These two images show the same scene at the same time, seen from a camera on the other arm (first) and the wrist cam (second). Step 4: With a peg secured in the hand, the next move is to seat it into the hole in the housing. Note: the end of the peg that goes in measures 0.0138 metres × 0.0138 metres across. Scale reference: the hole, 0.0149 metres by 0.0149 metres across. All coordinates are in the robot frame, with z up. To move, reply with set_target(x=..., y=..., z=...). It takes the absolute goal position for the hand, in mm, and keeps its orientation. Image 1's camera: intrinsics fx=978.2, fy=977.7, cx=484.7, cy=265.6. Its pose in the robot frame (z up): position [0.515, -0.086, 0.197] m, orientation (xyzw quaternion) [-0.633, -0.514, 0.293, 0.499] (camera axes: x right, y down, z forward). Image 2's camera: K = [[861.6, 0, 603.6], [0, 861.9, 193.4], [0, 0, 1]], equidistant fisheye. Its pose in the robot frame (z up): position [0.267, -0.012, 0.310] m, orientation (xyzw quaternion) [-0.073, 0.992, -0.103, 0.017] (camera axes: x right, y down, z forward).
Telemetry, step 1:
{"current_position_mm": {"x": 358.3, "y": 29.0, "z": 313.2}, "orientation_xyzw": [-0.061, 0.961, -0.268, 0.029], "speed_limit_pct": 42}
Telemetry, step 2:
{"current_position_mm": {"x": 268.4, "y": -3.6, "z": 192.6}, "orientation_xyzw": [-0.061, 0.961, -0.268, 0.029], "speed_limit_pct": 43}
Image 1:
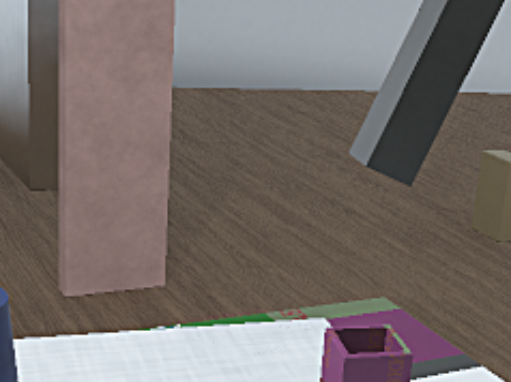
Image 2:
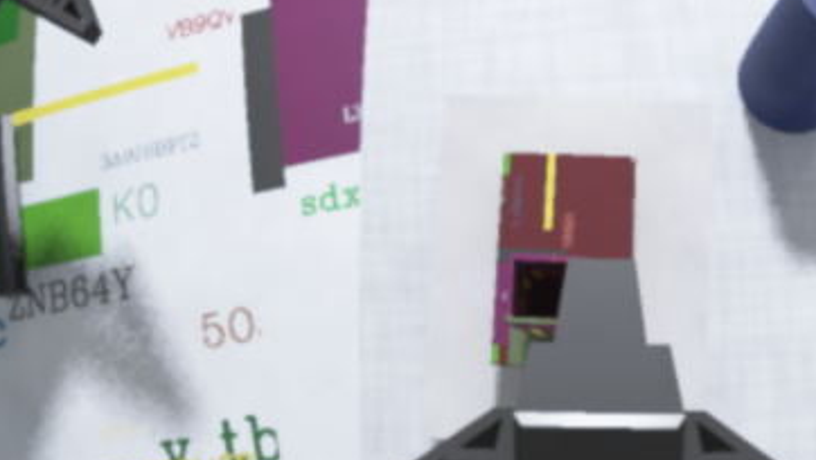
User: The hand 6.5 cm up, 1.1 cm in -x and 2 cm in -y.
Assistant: set_target(x=257.4, y=-23.6, z=257.6)
